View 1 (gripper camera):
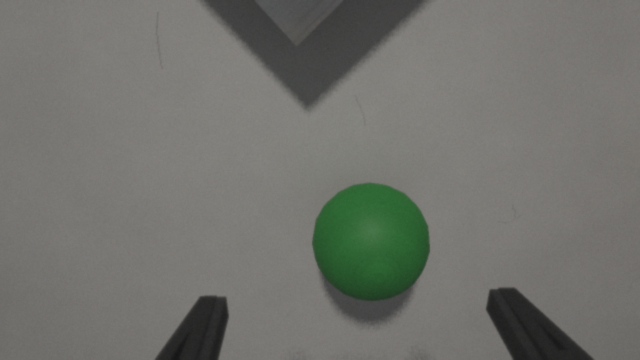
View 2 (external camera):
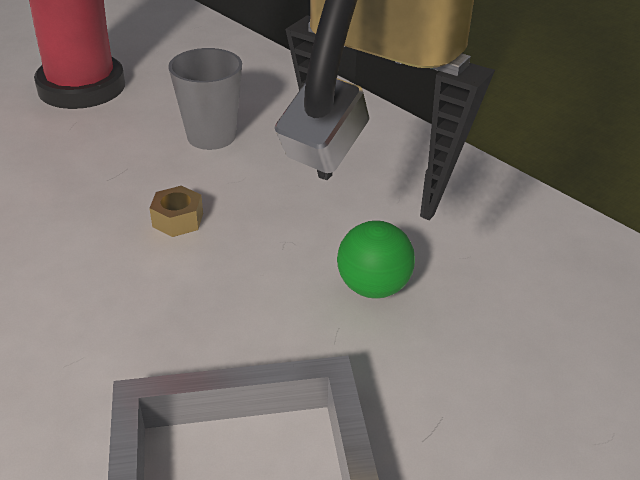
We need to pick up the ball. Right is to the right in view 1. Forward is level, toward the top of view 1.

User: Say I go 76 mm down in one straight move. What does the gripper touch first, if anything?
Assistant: Nothing
